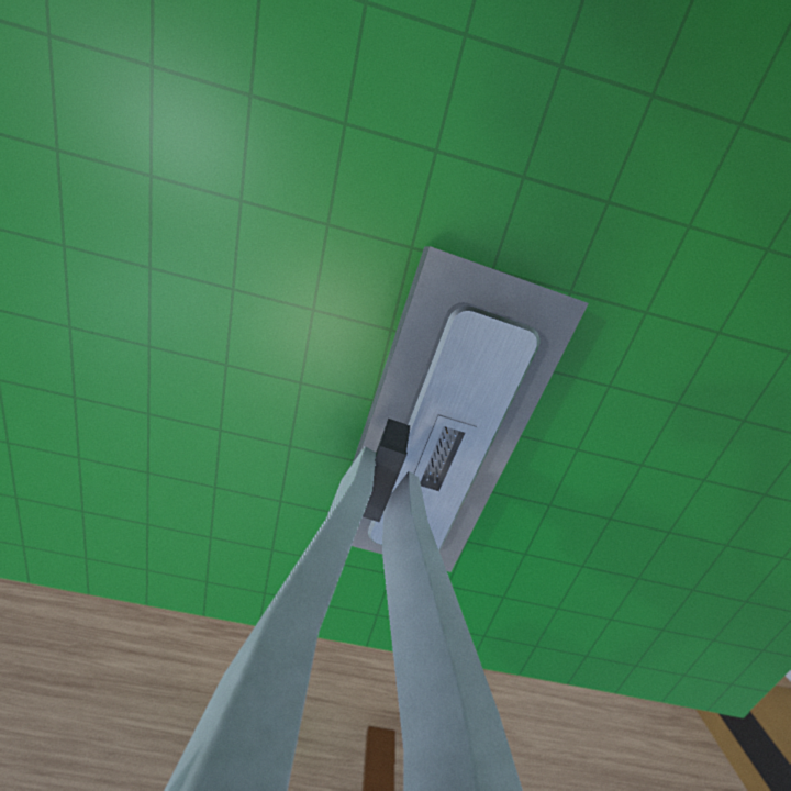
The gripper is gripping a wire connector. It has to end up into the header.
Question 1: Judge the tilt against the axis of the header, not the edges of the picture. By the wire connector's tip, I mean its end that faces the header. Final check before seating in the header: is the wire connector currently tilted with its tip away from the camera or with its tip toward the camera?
It is tilted with its tip 3° toward the camera.
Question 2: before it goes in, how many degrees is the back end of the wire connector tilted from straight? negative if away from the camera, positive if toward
-3°
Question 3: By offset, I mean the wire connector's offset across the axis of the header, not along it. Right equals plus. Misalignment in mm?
-26.4 mm
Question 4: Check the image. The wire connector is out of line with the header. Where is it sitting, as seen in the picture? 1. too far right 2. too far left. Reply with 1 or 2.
2
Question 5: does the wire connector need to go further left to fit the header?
no
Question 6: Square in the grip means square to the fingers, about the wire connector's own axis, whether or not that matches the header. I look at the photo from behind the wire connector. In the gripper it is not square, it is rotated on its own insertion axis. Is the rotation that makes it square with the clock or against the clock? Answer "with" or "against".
with
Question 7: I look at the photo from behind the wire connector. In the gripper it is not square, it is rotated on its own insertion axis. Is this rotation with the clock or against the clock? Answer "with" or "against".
against
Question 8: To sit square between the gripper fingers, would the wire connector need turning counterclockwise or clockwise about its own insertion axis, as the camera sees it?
Clockwise
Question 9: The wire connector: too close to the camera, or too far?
Too close
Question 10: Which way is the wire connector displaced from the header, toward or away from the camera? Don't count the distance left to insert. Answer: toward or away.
toward
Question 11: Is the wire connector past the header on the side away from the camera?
No
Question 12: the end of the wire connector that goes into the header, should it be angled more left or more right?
left
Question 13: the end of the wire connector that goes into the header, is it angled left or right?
right
